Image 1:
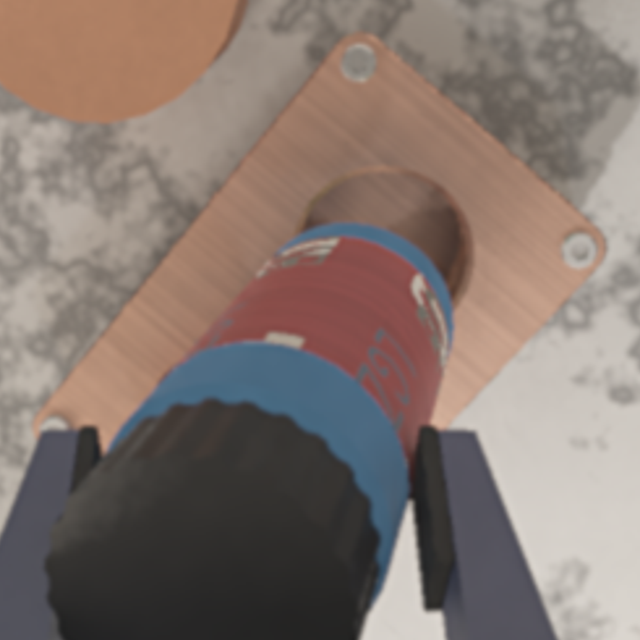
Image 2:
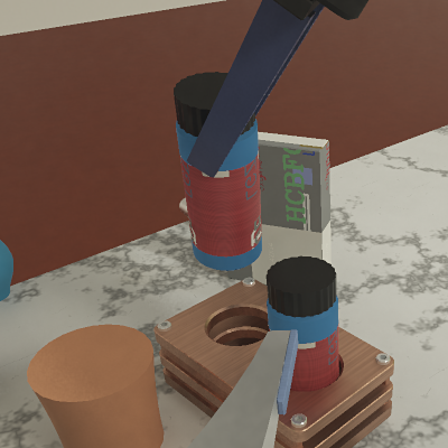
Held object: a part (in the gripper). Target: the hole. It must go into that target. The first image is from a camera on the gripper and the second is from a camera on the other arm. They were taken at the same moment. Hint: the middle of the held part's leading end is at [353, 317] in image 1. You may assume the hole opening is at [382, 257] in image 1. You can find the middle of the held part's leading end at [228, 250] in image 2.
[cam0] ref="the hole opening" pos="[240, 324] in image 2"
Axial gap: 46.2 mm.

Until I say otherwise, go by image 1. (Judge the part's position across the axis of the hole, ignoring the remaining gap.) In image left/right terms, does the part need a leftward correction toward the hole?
No
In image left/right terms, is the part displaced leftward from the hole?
Yes
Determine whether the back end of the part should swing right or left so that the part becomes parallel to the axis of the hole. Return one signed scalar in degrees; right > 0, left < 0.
9
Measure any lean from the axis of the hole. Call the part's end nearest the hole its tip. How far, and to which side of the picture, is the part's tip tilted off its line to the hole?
9° to the right
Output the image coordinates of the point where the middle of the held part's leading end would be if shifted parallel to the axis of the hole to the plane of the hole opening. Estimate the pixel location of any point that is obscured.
[357, 255]
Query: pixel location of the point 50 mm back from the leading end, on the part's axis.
[275, 459]
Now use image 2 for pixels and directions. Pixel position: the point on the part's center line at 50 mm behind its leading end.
[219, 157]
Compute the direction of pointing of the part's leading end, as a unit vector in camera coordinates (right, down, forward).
[-0.08, 0.69, 0.72]
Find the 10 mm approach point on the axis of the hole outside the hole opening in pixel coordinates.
[238, 308]
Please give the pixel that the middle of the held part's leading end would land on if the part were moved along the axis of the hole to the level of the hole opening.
[238, 329]
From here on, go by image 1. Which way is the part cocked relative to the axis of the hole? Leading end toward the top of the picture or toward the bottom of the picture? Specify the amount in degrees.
Up, 4°
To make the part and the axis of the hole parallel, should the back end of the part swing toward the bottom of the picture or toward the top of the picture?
Up
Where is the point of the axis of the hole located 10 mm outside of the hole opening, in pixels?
[382, 268]
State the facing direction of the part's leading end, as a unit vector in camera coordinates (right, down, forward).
[0.26, -0.29, 0.92]
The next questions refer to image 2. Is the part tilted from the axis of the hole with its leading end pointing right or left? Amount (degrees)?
Left, 2°
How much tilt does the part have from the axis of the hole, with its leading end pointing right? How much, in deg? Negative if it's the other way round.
-2
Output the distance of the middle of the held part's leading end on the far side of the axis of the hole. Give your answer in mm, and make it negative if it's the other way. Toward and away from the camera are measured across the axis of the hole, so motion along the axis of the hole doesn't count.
-4.6
